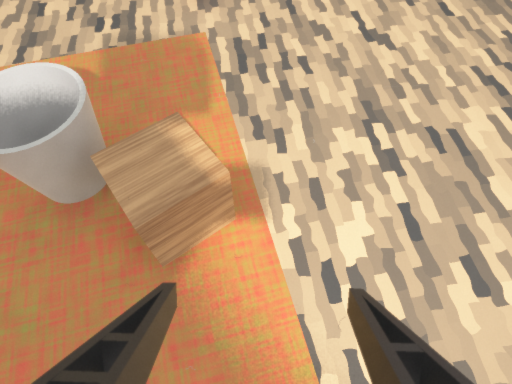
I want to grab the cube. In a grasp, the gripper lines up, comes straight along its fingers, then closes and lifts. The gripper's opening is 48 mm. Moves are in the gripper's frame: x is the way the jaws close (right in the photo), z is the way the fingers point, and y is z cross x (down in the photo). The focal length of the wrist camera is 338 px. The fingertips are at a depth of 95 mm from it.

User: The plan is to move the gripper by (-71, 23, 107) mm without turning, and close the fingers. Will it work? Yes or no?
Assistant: No

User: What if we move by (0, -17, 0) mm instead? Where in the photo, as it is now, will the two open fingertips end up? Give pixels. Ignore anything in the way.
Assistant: (174, 237) and (353, 242)

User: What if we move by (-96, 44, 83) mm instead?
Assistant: (46, 281) and (131, 284)

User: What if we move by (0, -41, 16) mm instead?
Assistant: (185, 143) and (346, 147)

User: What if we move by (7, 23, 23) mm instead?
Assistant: (215, 317) and (348, 321)
